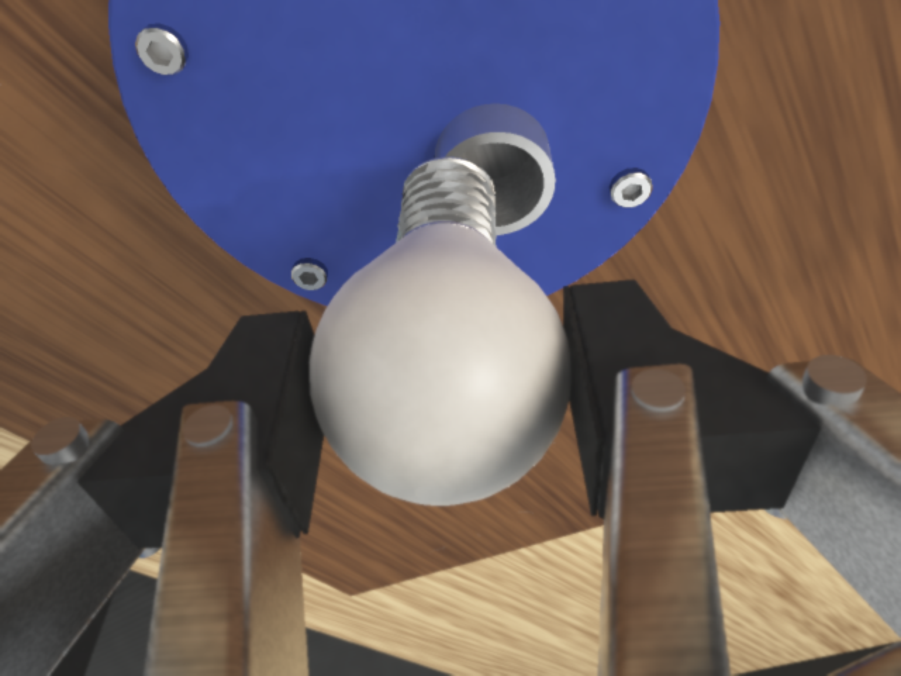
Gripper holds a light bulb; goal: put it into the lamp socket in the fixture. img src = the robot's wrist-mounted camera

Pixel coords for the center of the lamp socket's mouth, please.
[494, 187]
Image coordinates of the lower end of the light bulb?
[448, 192]
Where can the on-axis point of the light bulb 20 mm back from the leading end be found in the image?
[443, 295]
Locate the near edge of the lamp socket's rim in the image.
[493, 142]
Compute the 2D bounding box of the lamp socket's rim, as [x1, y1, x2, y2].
[444, 142, 543, 227]
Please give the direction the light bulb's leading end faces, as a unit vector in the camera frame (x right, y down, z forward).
[0.04, -0.80, 0.59]
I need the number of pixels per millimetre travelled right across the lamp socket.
6.5
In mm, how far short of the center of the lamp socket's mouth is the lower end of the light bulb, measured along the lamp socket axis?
3.3 mm
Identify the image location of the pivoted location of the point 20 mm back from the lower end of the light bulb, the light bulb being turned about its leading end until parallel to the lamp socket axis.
[448, 282]
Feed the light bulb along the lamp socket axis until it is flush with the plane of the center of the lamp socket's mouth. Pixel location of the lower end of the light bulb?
[448, 179]
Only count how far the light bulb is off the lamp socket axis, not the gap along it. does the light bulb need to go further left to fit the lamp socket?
no
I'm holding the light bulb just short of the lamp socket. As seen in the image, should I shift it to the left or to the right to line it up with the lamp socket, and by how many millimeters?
To the right, 6.9 mm
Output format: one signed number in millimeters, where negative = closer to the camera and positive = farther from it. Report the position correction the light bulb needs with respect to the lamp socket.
1.8
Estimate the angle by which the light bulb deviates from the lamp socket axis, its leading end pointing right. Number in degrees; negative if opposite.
2.0
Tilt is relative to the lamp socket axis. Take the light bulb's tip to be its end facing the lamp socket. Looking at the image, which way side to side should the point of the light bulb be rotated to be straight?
Left
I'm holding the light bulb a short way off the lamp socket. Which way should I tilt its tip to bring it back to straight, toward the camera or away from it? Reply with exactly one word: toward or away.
away
